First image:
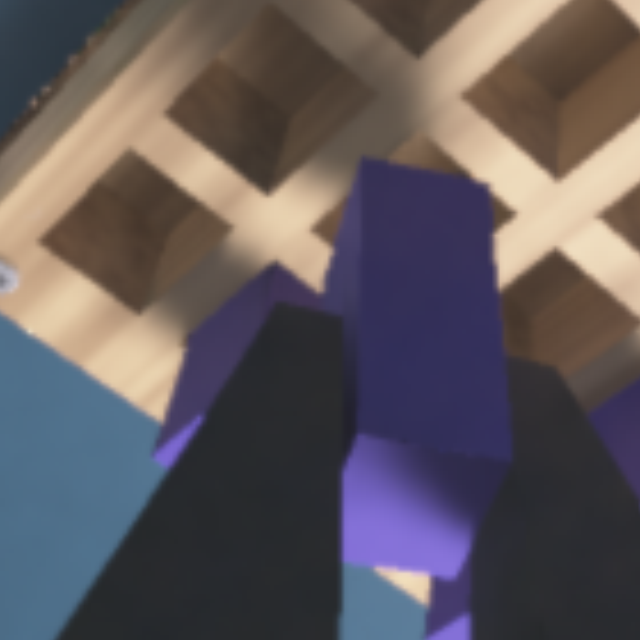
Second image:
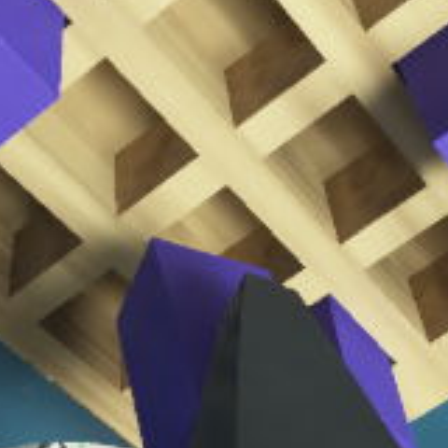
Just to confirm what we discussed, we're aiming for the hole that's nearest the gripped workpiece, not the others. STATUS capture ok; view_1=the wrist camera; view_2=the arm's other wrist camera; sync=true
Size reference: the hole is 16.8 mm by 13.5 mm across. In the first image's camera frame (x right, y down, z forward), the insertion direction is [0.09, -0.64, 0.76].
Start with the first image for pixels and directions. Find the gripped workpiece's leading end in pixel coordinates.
(404, 231)
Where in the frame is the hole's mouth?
(412, 221)
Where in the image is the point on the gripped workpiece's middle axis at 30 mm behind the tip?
(408, 477)
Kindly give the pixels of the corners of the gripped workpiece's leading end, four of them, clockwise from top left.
(361, 155), (490, 182), (443, 301), (322, 278)
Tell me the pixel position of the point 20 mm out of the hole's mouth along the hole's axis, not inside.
(392, 348)
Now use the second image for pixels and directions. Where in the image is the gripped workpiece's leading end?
(191, 295)
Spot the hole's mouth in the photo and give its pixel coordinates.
(226, 256)
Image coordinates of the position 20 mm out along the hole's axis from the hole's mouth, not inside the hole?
(240, 355)
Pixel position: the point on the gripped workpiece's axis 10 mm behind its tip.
(206, 340)
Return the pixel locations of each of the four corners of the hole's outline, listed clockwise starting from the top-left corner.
(143, 244), (227, 184), (306, 267), (225, 322)
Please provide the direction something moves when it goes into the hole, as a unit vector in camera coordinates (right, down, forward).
[-0.08, -0.64, 0.76]
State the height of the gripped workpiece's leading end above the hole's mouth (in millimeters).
8.9 mm
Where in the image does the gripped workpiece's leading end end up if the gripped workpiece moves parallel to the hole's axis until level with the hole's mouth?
(187, 253)
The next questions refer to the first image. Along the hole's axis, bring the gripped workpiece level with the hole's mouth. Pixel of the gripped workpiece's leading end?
(412, 179)
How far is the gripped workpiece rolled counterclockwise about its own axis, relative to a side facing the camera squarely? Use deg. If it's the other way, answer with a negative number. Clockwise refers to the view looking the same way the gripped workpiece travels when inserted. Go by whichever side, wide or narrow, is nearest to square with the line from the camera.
-15.9
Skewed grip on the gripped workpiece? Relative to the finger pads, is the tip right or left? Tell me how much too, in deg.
Left, 3.7°
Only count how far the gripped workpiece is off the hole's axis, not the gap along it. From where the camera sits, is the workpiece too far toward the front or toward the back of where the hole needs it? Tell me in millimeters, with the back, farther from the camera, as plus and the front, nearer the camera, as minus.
-5.0 mm
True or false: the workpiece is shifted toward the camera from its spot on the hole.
True
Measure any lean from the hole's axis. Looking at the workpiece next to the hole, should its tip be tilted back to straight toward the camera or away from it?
Its tip should be tilted back away from the camera.
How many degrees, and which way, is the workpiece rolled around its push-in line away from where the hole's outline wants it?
27.3° counterclockwise.
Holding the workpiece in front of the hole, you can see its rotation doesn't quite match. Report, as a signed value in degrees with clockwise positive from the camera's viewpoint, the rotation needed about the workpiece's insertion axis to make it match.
+27.3 degrees
